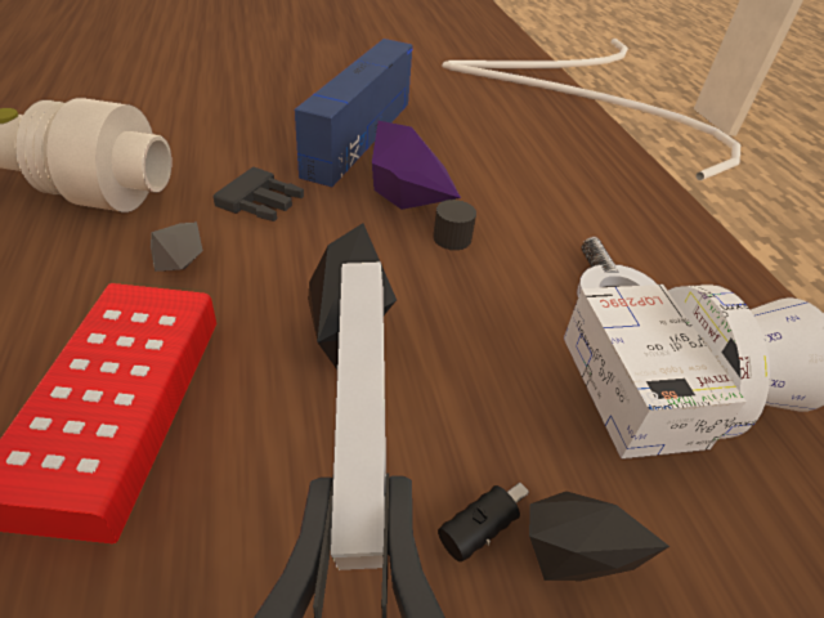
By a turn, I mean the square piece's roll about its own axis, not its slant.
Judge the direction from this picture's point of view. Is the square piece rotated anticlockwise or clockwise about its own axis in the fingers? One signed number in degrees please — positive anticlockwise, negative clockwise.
1
